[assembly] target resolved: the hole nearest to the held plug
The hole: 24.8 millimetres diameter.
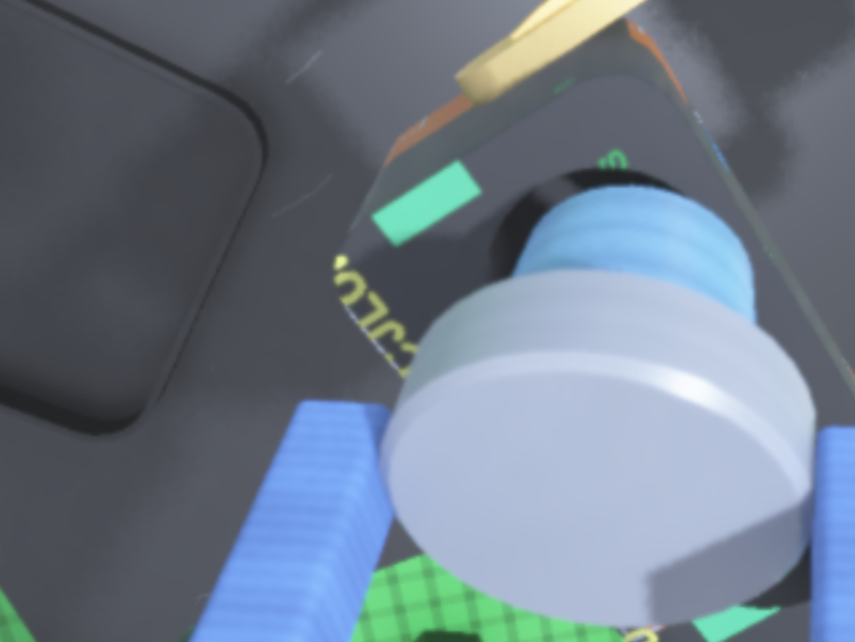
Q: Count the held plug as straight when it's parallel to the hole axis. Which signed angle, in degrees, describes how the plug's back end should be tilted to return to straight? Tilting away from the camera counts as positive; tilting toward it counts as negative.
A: -18°
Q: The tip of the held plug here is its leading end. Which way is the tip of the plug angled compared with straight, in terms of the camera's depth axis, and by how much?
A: Toward the camera, 18°
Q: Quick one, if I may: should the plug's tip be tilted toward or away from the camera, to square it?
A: Away
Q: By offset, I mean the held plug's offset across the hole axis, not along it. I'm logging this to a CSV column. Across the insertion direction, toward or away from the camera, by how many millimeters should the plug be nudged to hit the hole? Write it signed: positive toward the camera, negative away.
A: -3.6
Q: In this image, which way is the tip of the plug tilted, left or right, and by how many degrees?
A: Right, 12 degrees
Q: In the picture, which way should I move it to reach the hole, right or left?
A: left
